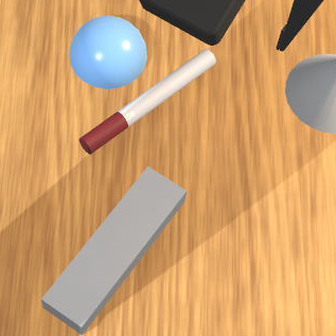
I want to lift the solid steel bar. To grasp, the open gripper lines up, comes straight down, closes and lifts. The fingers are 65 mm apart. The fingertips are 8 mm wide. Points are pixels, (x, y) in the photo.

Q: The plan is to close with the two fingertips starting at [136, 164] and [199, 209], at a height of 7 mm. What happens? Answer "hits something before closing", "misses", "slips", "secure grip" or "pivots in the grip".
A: pivots in the grip
